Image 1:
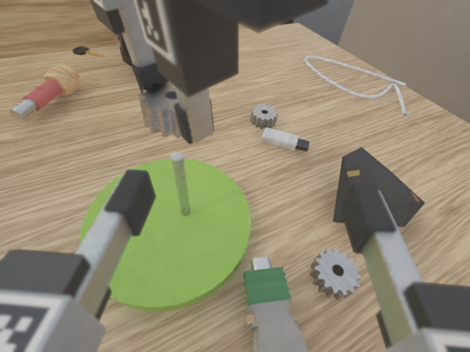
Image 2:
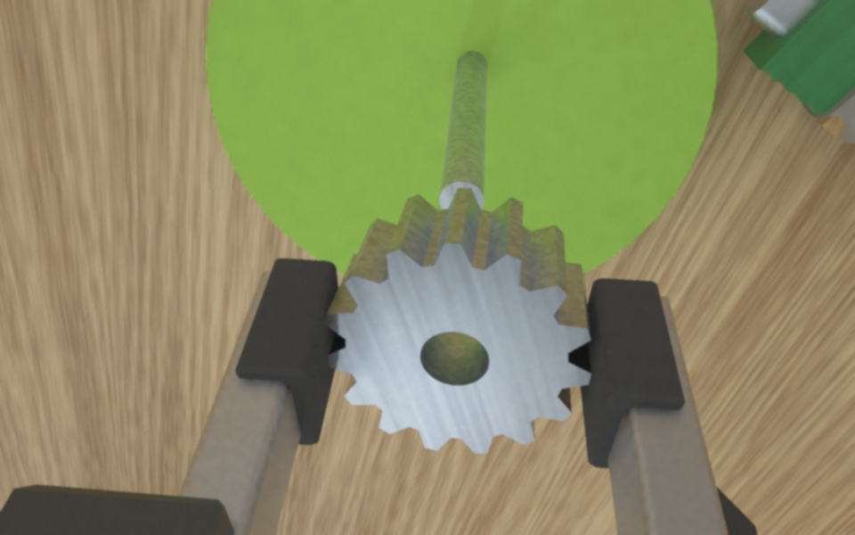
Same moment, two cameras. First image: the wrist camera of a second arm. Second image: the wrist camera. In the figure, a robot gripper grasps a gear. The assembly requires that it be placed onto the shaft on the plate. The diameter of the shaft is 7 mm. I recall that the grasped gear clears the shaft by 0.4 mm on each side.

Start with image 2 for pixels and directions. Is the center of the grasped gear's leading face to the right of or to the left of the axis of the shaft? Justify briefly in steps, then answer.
Leading end at (465, 294), shaft at (461, 201)
Gap along the axis ≈ 25.0 mm
Pushed straight on, it lands at (470, 192)
Its miss has a component of 8.6 px to the right
Scale that way ≈ 6.42 px/mm
Offset = 8.6 / 6.42 = 1.3 mm
Final answer: right

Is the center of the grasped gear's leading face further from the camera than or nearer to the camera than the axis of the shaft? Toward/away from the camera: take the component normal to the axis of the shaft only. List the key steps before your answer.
Image 2: leading end at (465, 294), shaft at (461, 201)
Image 1: leading end at (175, 119), shaft at (177, 156)
Let g be the gap along the axis, d the offset away from image 2's camera, and s the offset to the right in image 2
s ≈ 1.3 mm
In image 2 it looks 11.6 mm out along the axis: 0.52 g + 0.85 d - 0.01 s = 11.6
In image 1 it looks 17.4 mm out along the axis: 0.71 g - 0.29 d - 0.64 s = 17.4
Solving: g = 25.0 mm, d = -1.6 mm
Final answer: nearer

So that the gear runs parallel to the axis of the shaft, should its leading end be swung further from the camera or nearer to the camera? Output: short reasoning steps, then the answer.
If it were straight, the gear would be seen about 39° from end-on
It's seen about 35° from end-on
Its back end leans 39 - 35 = 4° nearer to the camera, so its leading end points further from the camera
Final answer: nearer

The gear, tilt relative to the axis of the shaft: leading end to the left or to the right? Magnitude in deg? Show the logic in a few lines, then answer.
Leading end at (465, 294)
10 mm back along its center line: (456, 345)
If it were straight, that would be at (461, 350)
The difference has a component of 5.4 px to the left
At about 8.82 px/mm, that's 5.4 / 8.82 = 0.6 mm
Its back end leans asin(0.6 / 10) = 3° that way, so its leading end points to the right
Final answer: right, 3°

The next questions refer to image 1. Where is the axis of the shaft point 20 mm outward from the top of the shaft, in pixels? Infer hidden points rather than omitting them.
(172, 127)

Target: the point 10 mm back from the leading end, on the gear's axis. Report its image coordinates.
(174, 100)

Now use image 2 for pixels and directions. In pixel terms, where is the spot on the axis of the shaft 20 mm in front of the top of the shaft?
(455, 279)

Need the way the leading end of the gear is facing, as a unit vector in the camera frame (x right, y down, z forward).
[0.14, -0.54, 0.83]

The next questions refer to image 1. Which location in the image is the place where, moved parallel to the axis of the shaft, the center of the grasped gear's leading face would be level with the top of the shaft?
(181, 156)

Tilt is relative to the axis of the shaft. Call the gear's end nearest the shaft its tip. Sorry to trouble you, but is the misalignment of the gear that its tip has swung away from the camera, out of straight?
No

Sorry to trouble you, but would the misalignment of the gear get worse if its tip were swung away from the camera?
No
